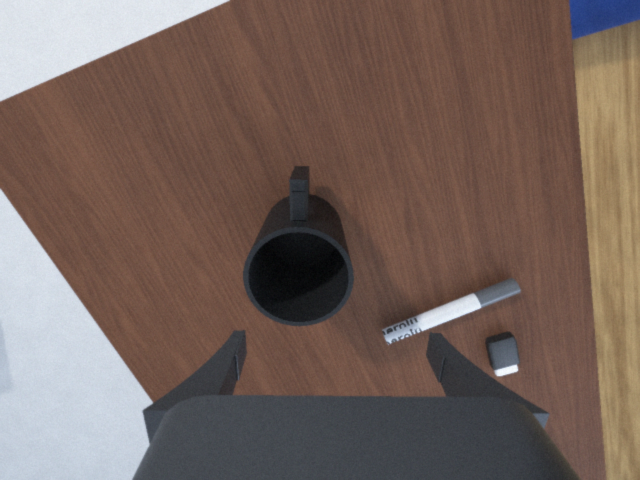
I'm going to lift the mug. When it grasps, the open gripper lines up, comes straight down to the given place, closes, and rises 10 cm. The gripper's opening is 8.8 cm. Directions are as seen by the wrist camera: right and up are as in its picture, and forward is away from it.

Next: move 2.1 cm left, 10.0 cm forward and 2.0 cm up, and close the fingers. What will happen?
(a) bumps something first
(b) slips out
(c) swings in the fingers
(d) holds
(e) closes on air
d

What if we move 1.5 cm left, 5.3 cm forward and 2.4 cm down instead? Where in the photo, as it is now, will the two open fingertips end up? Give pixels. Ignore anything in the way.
[240, 352] and [377, 354]

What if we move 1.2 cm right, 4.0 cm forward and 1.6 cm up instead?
[281, 295] and [425, 297]

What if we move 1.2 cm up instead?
[246, 317] and [427, 319]

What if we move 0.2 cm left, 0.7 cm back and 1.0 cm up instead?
[239, 325] and [428, 327]

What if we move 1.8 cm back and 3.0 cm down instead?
[236, 424] and [441, 425]

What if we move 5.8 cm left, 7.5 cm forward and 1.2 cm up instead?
[187, 292] and [311, 294]

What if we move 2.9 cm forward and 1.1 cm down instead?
[257, 345] and [411, 346]

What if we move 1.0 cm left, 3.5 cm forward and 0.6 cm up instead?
[242, 312] and [390, 315]
